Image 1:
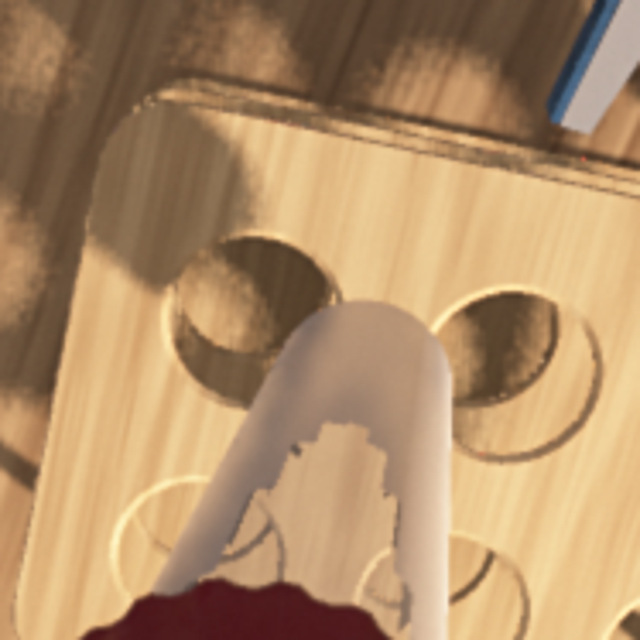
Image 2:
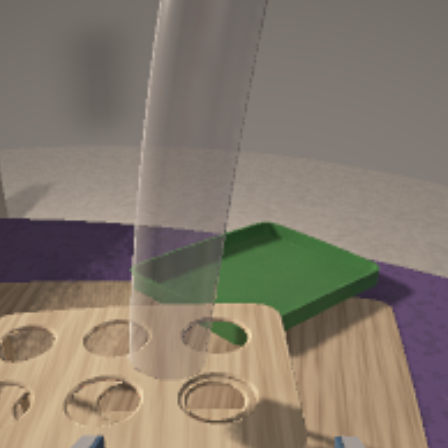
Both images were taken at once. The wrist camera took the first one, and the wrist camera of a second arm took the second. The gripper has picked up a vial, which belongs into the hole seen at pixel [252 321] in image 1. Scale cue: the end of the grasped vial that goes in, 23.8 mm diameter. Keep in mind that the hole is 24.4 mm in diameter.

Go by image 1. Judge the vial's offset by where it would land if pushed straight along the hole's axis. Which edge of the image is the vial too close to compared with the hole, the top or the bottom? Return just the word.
bottom
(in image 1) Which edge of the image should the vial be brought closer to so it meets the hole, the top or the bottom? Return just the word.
top
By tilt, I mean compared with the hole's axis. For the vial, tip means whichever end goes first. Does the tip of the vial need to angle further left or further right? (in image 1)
Further left
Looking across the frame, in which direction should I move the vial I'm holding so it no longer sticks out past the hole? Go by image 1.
To the left.
